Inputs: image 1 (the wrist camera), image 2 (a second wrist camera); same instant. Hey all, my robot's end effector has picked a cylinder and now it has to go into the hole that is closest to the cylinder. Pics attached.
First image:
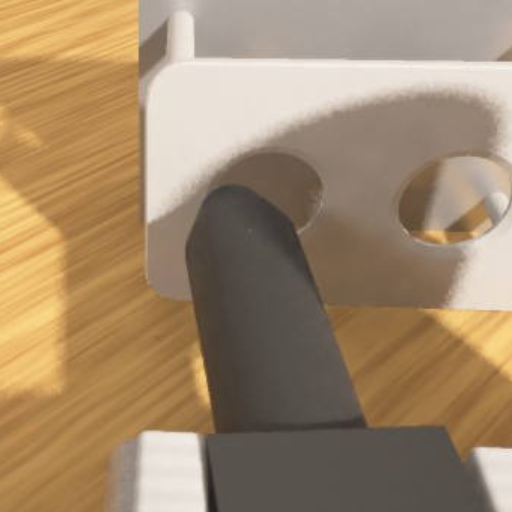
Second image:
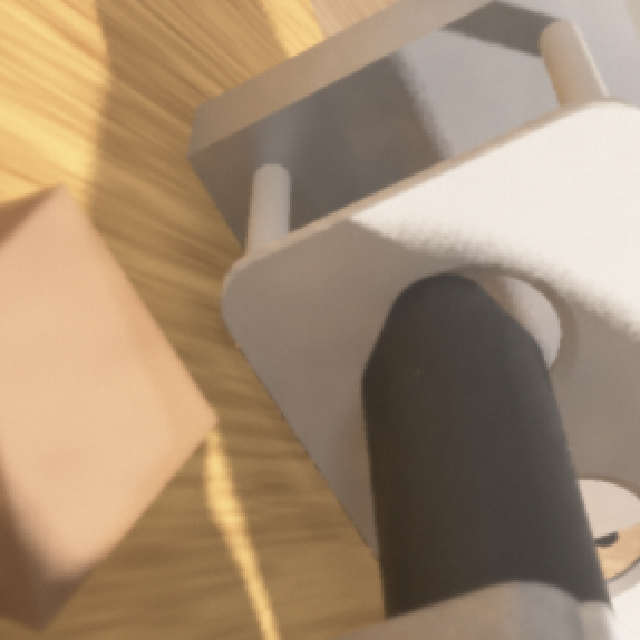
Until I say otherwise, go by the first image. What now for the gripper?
Tilt the cylinder's back end 6° to the left, pivoting on its tip. Shift the cylinder 6.9 mm to the right. Then slide it straight in.
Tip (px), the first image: x=231, y=210
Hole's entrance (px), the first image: x=269, y=202
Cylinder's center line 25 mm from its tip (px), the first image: x=255, y=300
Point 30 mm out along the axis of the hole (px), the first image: x=284, y=312
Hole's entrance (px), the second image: x=475, y=351
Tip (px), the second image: x=440, y=315
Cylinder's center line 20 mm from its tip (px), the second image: x=463, y=437
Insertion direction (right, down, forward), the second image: [0.07, -0.62, 0.78]
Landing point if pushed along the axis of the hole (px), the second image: x=439, y=311
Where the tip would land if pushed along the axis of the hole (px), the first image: x=230, y=208
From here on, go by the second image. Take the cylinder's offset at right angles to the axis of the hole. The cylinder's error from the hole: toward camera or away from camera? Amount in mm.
Toward camera, 6.1 mm.
